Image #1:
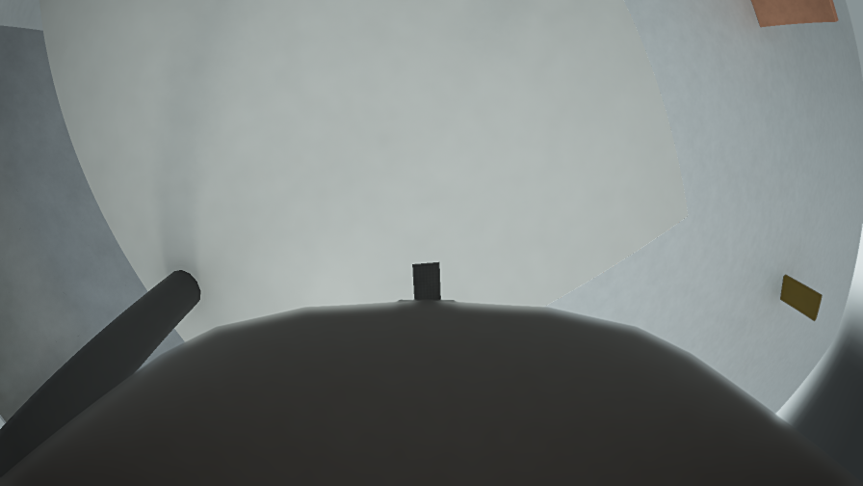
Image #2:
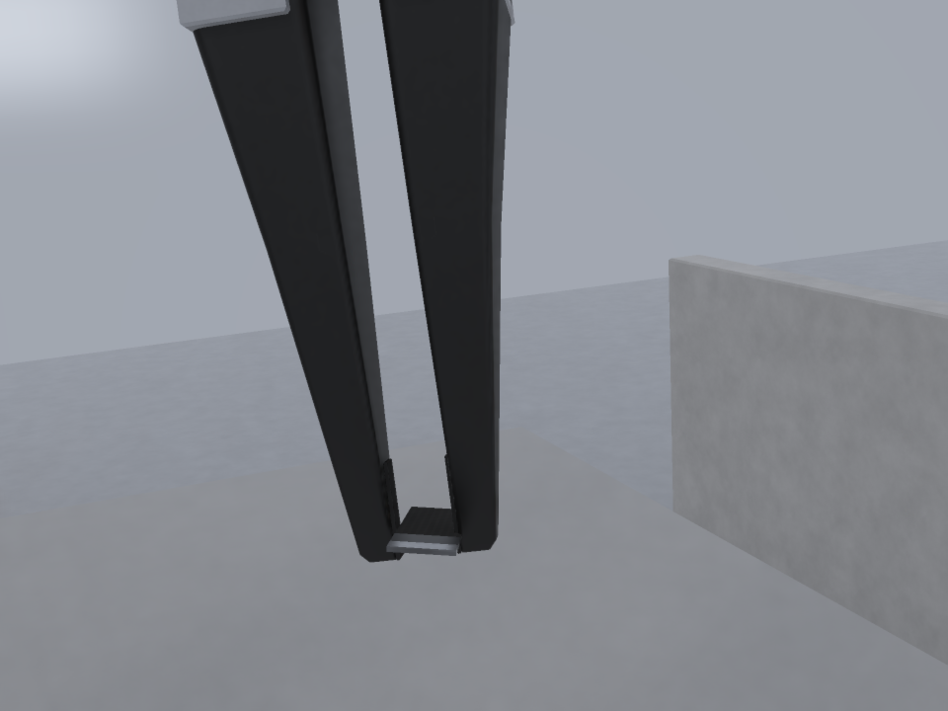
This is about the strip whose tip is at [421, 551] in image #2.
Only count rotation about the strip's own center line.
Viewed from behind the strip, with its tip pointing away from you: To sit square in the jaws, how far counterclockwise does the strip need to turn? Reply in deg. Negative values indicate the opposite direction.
-10
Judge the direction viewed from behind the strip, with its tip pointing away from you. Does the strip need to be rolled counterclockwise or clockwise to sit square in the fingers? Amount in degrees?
clockwise, 10 degrees
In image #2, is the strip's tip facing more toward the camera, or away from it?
toward
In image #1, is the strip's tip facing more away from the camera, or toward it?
away
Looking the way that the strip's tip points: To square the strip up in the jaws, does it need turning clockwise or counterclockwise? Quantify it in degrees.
clockwise, 10 degrees
